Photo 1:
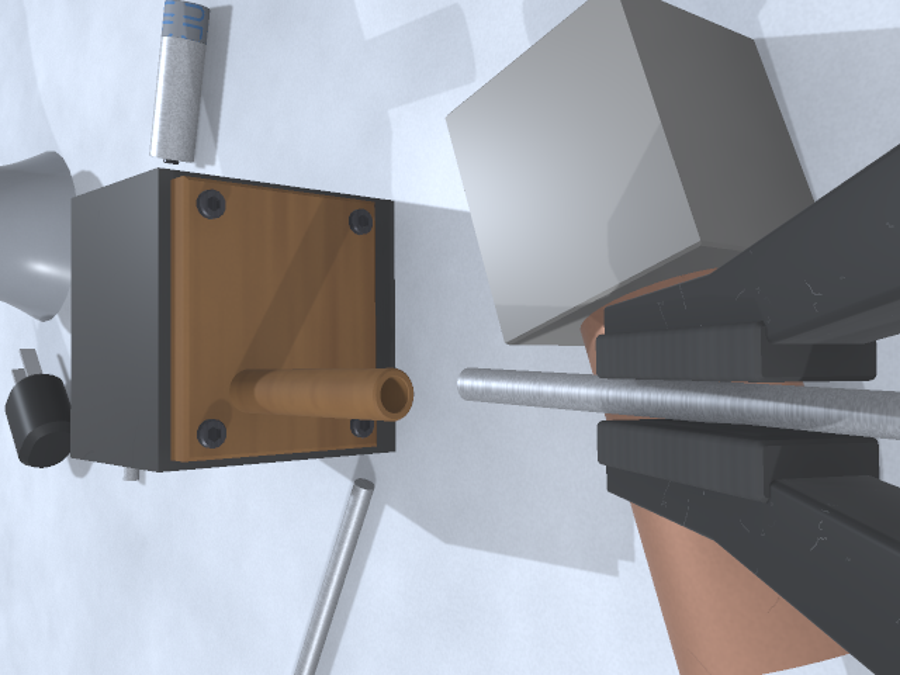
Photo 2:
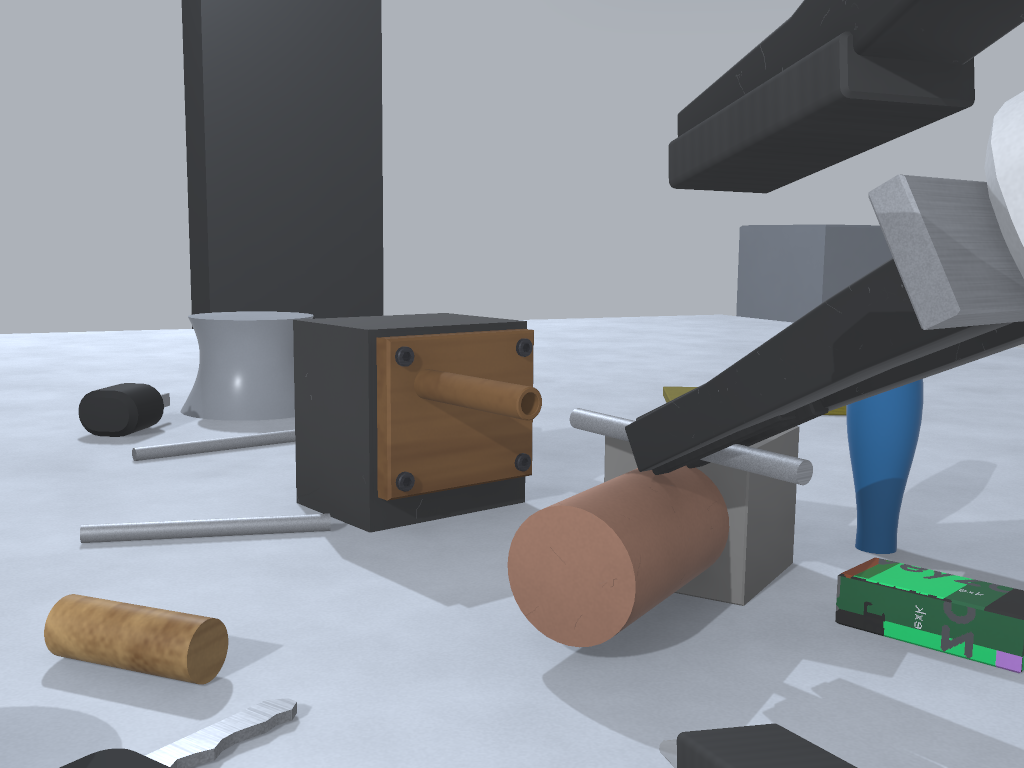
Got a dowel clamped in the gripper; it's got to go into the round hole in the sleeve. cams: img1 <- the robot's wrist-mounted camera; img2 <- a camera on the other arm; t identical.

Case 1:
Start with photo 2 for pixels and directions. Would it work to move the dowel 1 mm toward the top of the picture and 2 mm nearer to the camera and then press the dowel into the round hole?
No. Swing the dowel's rear end 2° further from the camera, pivoting on its tip. Then make that move, and guide it straight in.
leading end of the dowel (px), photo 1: x=468, y=384
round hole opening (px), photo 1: x=395, y=394
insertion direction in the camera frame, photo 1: [-0.67, 0.03, 0.74]
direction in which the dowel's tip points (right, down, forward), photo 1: [-0.69, -0.02, 0.73]
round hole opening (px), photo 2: x=530, y=403
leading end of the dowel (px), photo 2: x=577, y=418
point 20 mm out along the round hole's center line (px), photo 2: x=580, y=413
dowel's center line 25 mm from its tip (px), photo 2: x=644, y=434
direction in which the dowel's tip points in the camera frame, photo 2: [-0.60, -0.14, 0.79]
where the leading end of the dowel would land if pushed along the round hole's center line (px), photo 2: x=535, y=409
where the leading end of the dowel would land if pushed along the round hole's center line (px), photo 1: x=403, y=383
